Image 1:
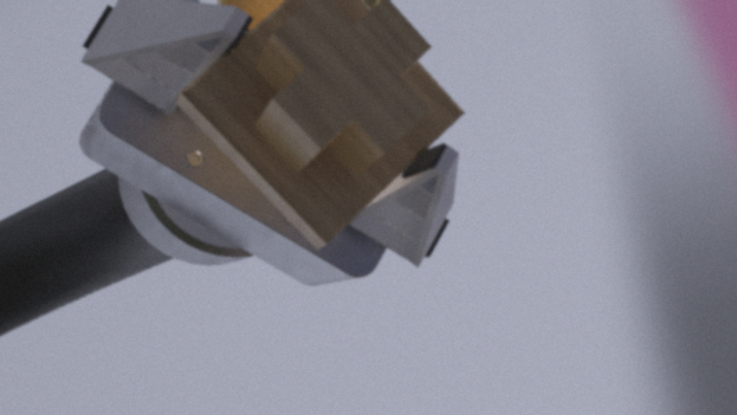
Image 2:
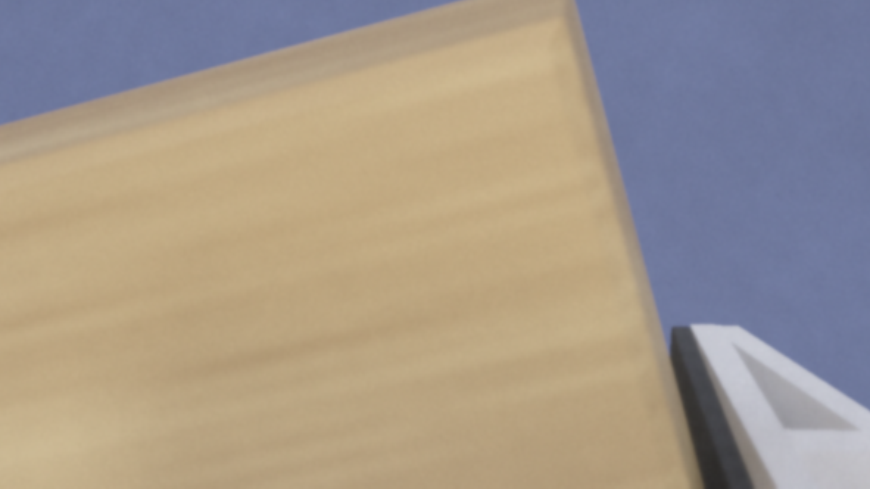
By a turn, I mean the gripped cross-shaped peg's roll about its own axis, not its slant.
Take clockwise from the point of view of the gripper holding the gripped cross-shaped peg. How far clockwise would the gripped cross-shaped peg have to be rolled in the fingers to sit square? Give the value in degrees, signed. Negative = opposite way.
16

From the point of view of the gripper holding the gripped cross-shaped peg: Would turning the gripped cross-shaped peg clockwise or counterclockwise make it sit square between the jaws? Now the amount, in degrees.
Clockwise, 16°

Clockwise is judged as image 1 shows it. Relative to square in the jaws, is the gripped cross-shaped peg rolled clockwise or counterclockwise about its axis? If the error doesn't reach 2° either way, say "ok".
Clockwise

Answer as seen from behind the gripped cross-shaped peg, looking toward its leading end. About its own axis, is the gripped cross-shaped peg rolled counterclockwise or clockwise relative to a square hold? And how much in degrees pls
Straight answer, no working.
Counterclockwise, 16°
